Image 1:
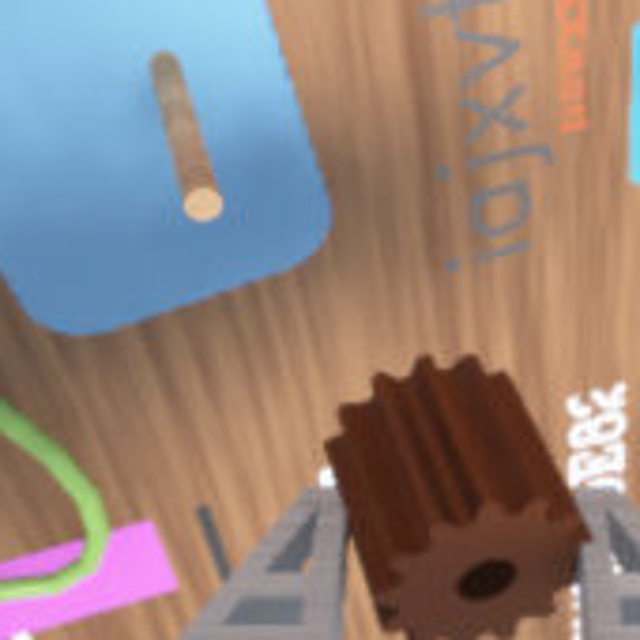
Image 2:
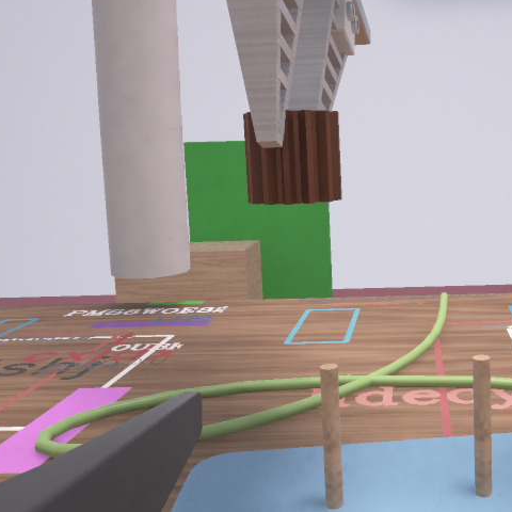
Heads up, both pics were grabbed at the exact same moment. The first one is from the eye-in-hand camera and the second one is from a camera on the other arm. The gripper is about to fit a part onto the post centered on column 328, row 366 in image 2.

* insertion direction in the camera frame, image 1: [-0.31, -0.64, 0.71]
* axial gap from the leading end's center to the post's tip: 49.2 mm
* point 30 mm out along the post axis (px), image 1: (240, 339)
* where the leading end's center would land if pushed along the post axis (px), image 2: (304, 388)
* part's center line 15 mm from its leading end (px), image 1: (465, 529)
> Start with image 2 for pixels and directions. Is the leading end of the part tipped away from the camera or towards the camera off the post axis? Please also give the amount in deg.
0°
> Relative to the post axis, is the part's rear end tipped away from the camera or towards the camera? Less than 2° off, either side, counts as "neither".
neither
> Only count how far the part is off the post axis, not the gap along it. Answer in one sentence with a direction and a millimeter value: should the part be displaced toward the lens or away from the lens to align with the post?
It should be displaced 16.2 mm away from the lens.
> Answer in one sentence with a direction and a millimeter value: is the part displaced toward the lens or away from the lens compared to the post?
It is displaced 16.2 mm toward the lens.
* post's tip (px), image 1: (203, 204)
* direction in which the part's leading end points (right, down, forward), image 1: [-0.31, -0.64, 0.71]
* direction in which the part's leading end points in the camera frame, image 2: [0.03, 0.99, 0.11]
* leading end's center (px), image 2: (295, 200)
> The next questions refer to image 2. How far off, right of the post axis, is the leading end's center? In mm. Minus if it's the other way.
-6.8
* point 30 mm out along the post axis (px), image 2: (324, 263)
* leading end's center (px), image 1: (424, 431)
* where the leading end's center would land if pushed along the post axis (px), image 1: (327, 199)
